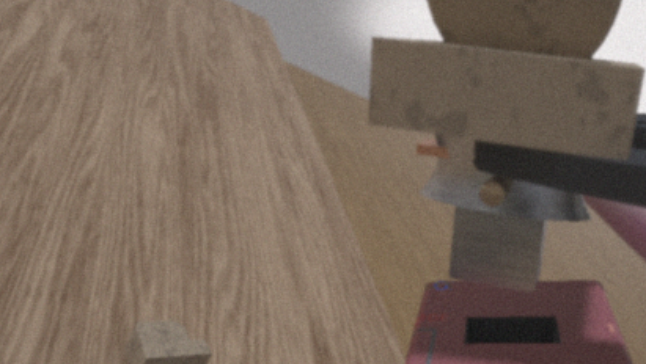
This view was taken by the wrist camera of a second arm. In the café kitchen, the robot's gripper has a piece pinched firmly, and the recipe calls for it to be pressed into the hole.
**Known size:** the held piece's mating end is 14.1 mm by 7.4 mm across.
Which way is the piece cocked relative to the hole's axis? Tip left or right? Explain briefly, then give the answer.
Tip at [495, 277]
30 mm back along its center line: [517, 94]
If it were straight, that would be at [493, 93]
The difference has a component of 23.7 px right
At about 6.72 px/mm, that's 23.7 / 6.72 = 3.5 mm
Its tail end leans asin(3.5 / 30) = 7° that way, so its tip points left
Answer: left
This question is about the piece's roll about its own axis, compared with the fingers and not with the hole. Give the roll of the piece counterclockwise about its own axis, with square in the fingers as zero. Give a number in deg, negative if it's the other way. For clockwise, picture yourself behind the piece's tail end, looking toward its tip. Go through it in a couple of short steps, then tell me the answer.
Across its tip, its midline runs from [456, 270] to [535, 284]
Square in the fingers, that would run from [456, 270] to [535, 284]
So it's rolled about 0°
Answer: 0
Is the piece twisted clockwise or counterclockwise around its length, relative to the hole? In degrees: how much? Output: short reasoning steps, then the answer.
Across its tip, its midline runs from [456, 270] to [535, 284]
Matched to the hole, that would run from [455, 273] to [535, 281]
So it's rolled about 11° clockwise
Answer: clockwise, 11°
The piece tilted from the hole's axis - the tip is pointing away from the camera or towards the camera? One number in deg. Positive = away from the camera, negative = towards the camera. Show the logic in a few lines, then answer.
If it were straight, the piece would be seen about 65° from end-on
It's seen about 67° from end-on
Its tail end leans 67 - 65 = 2° away from the camera, so its tip points towards the camera
Answer: -2
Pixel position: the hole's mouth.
[511, 329]
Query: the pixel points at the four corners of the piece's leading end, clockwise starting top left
[461, 263], [537, 277], [532, 293], [450, 278]
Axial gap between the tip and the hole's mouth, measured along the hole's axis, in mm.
9.1 mm
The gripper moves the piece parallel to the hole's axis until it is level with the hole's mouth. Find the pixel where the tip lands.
[495, 326]
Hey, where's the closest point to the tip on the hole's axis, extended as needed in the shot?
[512, 280]
